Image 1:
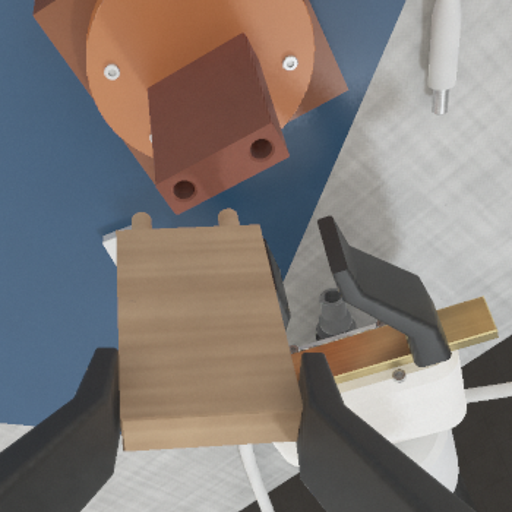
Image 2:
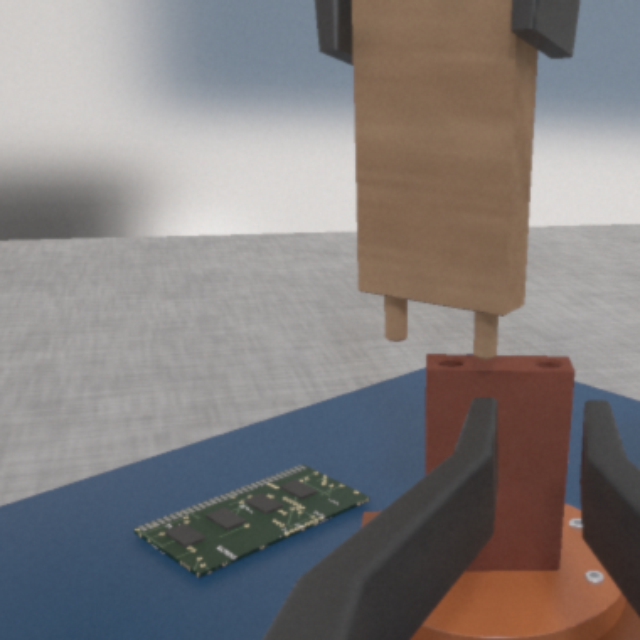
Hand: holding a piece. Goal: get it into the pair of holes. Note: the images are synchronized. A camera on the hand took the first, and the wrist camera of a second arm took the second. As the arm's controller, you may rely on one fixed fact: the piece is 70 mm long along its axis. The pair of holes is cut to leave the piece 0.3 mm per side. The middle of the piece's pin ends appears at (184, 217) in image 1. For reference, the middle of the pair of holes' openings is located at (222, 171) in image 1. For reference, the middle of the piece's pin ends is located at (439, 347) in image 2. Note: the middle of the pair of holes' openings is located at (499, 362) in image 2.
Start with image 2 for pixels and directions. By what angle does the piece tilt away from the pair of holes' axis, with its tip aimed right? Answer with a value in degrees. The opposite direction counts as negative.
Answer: 0
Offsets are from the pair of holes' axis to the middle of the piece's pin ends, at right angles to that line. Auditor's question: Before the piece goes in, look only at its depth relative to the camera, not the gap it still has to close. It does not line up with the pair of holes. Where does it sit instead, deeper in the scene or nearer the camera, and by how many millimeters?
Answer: Nearer the camera, 4.7 mm
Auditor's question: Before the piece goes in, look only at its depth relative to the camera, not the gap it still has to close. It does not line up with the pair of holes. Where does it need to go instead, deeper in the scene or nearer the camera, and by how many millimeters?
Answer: Deeper in the scene, 4.7 mm
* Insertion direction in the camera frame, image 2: [-0.05, 0.93, 0.36]
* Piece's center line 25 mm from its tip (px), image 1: (192, 280)
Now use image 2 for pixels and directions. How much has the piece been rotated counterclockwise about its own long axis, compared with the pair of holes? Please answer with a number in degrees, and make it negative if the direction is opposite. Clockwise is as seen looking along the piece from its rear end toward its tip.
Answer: -30
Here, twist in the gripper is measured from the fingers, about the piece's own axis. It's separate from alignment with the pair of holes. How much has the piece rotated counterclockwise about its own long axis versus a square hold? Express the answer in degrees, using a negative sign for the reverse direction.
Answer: -1
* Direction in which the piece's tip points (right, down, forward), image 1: [-0.08, -0.71, 0.69]
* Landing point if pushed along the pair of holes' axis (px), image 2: (439, 367)
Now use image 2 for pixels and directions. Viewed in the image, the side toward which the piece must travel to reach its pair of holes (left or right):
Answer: Right
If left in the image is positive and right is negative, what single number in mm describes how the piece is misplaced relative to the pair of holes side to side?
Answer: +13.4 mm
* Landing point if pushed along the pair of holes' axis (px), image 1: (183, 206)
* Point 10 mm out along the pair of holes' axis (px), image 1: (226, 193)
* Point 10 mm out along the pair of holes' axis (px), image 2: (501, 320)
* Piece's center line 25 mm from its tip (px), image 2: (441, 232)
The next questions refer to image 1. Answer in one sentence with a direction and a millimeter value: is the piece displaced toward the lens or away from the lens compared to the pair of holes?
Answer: It is displaced 8.6 mm away from the lens.
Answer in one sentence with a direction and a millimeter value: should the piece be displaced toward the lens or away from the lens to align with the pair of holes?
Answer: It should be displaced 8.6 mm toward the lens.
